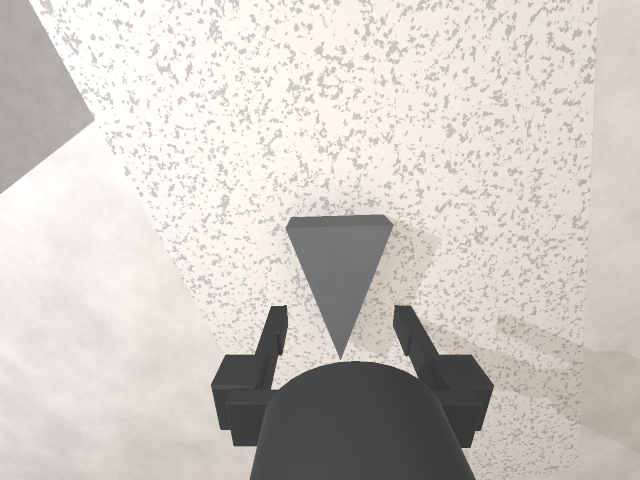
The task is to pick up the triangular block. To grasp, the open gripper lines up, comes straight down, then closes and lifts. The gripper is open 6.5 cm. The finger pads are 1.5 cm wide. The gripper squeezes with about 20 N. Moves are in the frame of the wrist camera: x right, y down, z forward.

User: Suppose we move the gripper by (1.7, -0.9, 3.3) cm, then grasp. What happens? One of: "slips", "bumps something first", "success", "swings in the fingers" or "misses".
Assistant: misses

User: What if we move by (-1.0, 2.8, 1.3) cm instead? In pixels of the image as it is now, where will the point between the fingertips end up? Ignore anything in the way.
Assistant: (324, 351)

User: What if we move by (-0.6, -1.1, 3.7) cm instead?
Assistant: (328, 285)

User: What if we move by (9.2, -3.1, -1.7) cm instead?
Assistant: (512, 268)

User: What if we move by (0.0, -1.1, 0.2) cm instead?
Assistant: (340, 296)

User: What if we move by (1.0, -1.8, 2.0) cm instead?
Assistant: (351, 281)

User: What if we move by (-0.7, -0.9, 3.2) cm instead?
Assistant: (327, 289)

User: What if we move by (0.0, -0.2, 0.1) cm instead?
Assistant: (340, 310)

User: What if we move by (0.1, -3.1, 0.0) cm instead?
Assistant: (342, 265)
